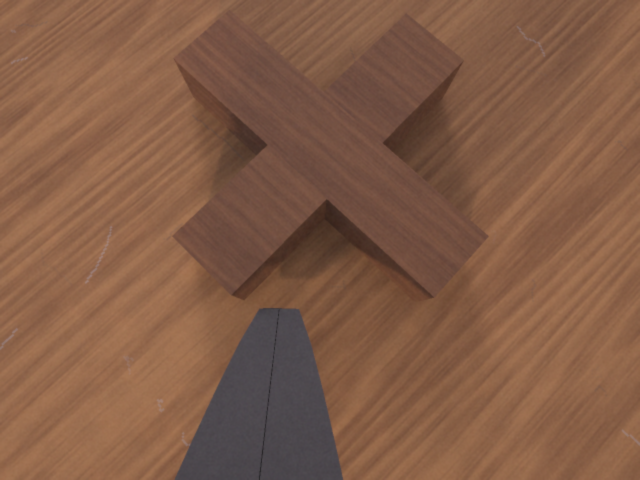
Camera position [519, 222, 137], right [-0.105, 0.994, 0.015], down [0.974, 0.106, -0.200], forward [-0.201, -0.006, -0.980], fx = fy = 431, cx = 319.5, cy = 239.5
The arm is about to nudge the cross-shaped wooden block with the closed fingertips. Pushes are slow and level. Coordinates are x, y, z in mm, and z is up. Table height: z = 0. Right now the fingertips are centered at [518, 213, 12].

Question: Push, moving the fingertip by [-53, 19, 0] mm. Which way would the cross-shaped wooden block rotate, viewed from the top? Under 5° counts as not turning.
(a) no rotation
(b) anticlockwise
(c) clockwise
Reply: b

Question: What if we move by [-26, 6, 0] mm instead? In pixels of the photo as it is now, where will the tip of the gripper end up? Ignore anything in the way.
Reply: [312, 231]

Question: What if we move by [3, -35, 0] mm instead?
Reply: [155, 316]

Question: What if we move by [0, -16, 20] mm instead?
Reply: [209, 308]
